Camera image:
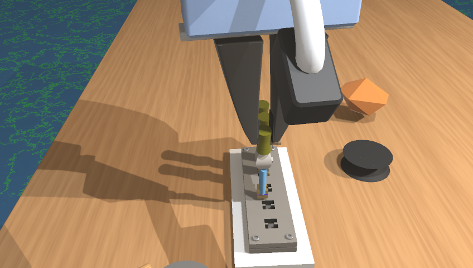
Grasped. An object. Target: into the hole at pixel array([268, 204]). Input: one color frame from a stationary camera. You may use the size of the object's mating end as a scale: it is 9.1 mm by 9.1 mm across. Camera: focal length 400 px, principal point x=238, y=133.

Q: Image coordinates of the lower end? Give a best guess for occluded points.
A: x=262, y=195
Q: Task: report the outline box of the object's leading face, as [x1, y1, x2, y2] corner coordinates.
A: [257, 191, 267, 198]
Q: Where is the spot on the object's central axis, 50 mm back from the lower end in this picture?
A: x=263, y=149
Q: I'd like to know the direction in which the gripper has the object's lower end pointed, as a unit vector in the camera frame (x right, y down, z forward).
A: [0.01, 0.83, 0.56]
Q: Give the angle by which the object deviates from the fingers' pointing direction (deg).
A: 0.2°
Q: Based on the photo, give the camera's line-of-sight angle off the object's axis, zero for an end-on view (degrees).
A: 47.1°
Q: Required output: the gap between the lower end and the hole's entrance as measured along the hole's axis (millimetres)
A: 2.7 mm
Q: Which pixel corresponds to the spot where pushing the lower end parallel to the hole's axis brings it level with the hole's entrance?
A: x=262, y=197
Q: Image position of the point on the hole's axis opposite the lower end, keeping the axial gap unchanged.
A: x=268, y=202
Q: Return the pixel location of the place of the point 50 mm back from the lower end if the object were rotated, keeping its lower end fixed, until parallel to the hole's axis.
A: x=263, y=149
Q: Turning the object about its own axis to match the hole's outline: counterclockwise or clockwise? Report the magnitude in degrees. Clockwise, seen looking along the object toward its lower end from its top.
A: Unclear from this view: probably between 22.0° clockwise and 10.0° counterclockwise. A closer look or another angle would help.
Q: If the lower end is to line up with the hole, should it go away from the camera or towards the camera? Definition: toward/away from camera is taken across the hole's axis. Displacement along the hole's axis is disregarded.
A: Towards
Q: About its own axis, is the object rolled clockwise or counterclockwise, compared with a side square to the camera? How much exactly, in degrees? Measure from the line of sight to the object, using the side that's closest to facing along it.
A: Hard to tell from this view: somewhere between 22.0° clockwise and 10.0° counterclockwise. A closer look or another angle would help.
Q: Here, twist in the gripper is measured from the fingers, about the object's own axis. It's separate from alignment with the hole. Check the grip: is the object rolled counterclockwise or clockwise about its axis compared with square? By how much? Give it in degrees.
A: Can't tell exactly from this view: probably between 28.0° clockwise and 4.0° counterclockwise. A closer look or another angle would help.
